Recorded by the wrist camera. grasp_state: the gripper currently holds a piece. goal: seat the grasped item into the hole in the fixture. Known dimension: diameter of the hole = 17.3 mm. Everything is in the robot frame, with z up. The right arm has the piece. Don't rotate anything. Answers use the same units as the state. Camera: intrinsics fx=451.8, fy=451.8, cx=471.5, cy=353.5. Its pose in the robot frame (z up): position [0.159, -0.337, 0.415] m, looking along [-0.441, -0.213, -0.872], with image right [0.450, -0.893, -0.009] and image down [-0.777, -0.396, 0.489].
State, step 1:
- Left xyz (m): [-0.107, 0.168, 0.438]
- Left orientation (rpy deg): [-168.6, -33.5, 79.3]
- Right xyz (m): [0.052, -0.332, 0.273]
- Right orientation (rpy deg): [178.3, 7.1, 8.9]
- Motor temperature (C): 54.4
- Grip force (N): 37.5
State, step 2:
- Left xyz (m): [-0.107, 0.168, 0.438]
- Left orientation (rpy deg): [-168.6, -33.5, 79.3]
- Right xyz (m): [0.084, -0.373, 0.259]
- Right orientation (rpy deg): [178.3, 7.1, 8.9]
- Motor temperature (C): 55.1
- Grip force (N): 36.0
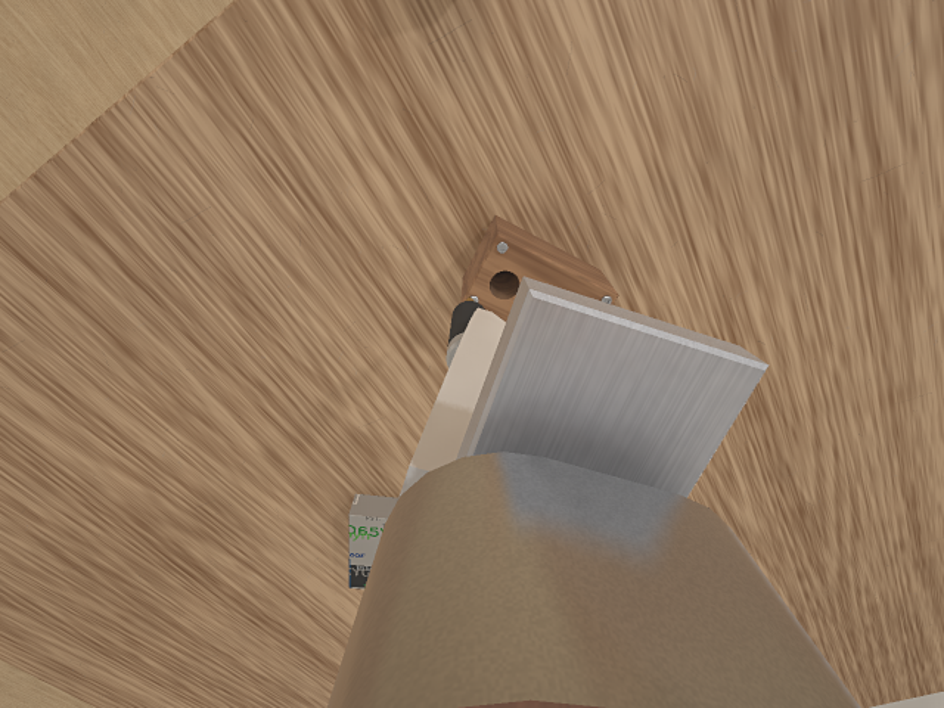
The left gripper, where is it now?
[-0.107, 0.168, 0.438]
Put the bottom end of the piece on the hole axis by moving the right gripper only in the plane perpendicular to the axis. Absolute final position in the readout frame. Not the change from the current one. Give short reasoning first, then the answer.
Now at [0.084, -0.373, 0.259]
Move by [0.010, -0.017, 0.000]
x: 0.084 + 0.010 = 0.094
y: -0.373 - 0.017 = -0.390
z: 0.259 + 0.000 = 0.259
Final answer: [0.094, -0.390, 0.259]
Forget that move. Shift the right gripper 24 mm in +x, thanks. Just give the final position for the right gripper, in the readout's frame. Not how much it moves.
[0.108, -0.373, 0.259]
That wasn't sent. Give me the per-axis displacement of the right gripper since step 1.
[0.032, -0.041, -0.014]
